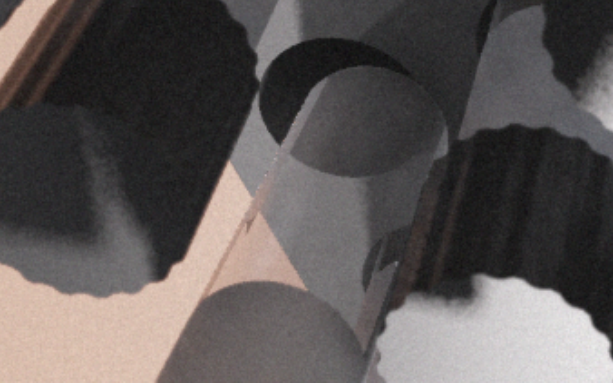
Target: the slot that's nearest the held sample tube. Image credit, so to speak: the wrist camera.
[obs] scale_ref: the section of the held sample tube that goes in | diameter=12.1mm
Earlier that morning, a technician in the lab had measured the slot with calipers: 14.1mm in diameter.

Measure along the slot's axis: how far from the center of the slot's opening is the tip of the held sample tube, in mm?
2.1 mm
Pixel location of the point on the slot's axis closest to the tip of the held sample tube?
(336, 124)
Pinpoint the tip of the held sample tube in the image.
(376, 128)
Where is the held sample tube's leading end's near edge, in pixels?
(396, 72)
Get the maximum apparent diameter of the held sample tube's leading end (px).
136 px
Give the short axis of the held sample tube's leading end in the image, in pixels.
117 px
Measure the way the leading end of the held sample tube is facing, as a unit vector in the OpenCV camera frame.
[0.12, -0.35, 0.93]
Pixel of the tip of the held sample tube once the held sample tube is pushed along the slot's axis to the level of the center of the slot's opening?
(381, 112)
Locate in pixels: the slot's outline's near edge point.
(365, 43)
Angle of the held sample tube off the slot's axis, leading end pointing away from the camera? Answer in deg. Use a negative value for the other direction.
8
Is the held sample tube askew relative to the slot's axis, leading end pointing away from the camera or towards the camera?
Away
